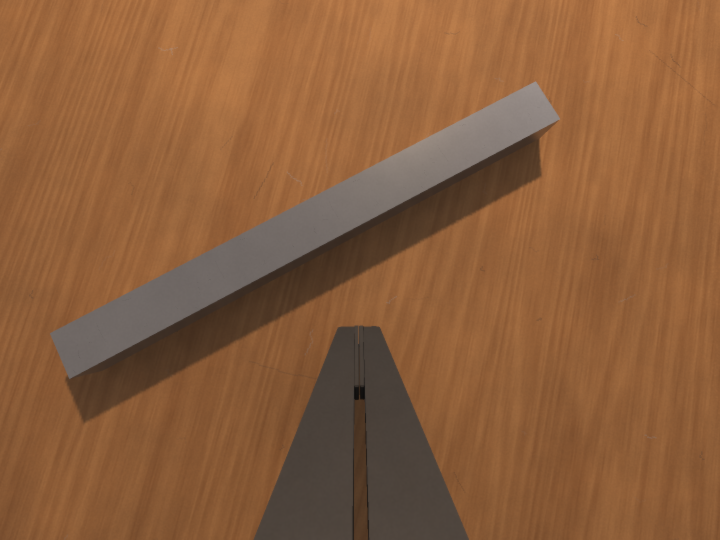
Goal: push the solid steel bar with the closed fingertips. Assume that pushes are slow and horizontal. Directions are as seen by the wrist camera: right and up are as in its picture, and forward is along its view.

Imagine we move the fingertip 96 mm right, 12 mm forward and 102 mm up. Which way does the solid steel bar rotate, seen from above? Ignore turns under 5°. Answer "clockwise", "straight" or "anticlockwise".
straight
